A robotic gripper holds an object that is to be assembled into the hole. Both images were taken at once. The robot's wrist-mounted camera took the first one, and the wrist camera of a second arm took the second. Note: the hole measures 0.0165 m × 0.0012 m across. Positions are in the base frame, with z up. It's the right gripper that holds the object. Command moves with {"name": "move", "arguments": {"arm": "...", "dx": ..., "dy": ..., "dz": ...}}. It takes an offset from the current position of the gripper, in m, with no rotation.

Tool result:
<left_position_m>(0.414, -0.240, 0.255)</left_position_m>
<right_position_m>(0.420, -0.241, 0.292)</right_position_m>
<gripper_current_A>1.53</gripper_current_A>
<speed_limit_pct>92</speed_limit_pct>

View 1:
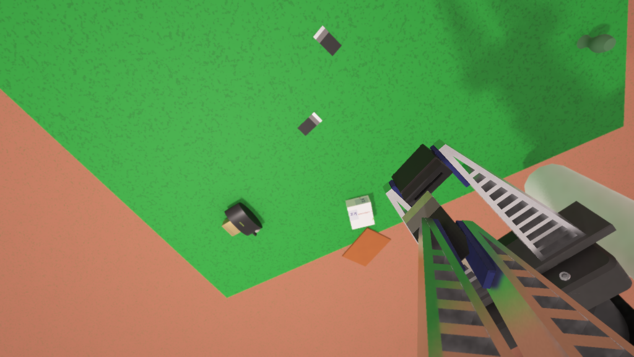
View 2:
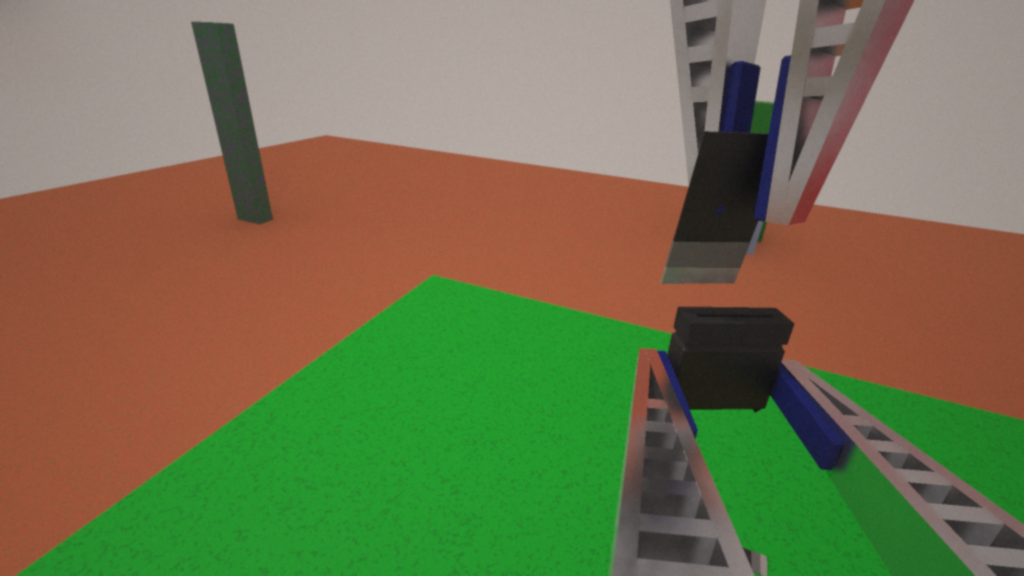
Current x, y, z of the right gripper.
(0.420, -0.241, 0.292)
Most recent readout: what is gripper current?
1.53 A
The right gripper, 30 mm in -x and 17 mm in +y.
{"name": "move", "arguments": {"arm": "right", "dx": -0.030, "dy": 0.017, "dz": 0.000}}
